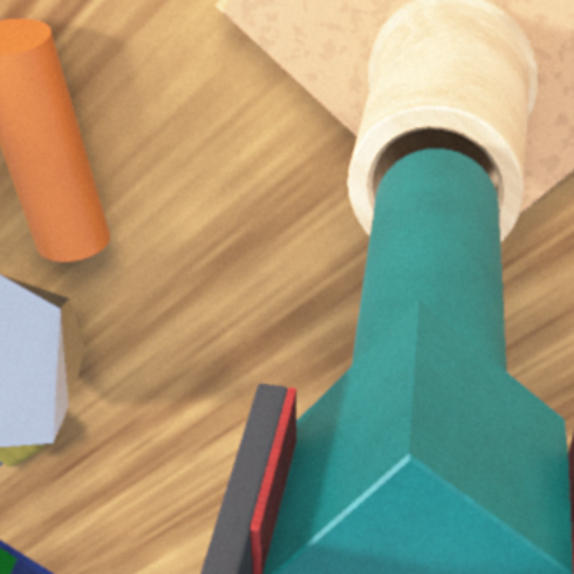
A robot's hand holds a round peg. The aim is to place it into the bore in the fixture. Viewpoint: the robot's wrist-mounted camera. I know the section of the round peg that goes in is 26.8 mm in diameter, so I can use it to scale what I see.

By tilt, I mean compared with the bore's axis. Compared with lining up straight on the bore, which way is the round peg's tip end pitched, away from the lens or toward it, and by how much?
Away from the lens, 6°
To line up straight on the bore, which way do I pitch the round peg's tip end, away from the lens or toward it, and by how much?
Toward the lens, 6°
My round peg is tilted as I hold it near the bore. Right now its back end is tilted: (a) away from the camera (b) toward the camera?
b
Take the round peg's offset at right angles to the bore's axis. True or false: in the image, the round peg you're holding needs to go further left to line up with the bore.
True
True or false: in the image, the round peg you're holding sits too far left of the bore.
False
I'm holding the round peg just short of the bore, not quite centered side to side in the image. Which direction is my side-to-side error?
Rightward.
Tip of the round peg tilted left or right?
Left
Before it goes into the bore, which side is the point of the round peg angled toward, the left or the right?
It's angled toward the left.
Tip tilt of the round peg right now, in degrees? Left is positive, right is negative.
+3°
